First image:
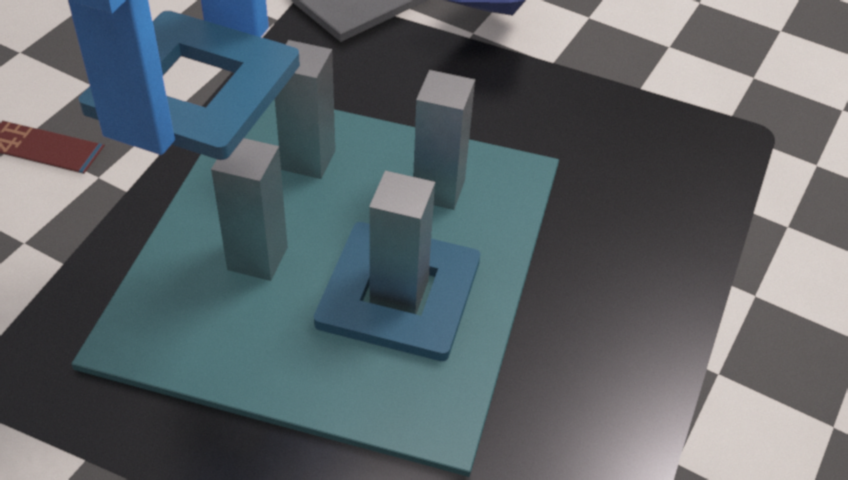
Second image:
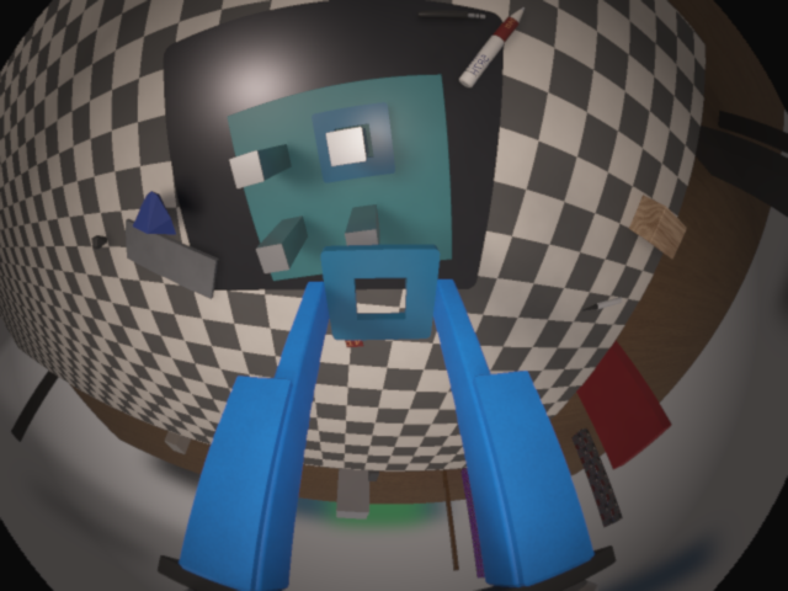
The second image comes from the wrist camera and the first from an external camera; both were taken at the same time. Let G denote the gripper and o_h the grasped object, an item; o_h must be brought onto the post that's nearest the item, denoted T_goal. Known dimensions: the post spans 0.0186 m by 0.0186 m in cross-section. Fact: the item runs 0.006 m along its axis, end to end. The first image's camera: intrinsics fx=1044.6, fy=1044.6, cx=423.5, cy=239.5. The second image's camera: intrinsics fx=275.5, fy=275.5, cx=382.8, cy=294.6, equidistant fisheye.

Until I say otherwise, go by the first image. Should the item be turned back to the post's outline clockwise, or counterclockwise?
counterclockwise
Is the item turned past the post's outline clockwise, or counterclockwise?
clockwise
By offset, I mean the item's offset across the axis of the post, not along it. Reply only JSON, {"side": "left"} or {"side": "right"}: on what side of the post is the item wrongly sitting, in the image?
{"side": "left"}
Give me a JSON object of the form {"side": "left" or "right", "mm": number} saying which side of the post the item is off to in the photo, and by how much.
{"side": "left", "mm": 13.8}
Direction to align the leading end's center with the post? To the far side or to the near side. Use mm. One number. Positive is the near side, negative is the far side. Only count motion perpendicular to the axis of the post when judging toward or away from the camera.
-3.1
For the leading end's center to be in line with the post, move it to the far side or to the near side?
far side
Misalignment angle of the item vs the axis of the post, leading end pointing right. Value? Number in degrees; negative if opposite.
0
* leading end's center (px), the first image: (194, 88)
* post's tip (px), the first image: (245, 157)
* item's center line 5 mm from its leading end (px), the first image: (192, 76)
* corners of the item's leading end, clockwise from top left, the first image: (166, 22), (302, 63), (225, 162), (78, 114)
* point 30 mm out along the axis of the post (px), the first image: (237, 94)
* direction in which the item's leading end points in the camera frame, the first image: [-0.04, 0.66, 0.75]
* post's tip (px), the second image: (362, 245)
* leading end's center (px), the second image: (380, 293)
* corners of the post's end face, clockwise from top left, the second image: (344, 233), (375, 229), (379, 257), (350, 261)
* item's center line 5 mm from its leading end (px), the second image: (380, 298)
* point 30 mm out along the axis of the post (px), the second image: (359, 269)
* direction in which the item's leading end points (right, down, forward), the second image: [-0.02, -0.56, 0.83]
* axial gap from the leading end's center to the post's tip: 37.4 mm
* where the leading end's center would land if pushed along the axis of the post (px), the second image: (380, 259)
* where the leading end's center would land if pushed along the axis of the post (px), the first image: (207, 168)
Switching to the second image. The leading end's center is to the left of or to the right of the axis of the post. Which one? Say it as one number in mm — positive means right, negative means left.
11.1
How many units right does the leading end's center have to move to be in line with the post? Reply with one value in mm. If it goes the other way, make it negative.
-11.1
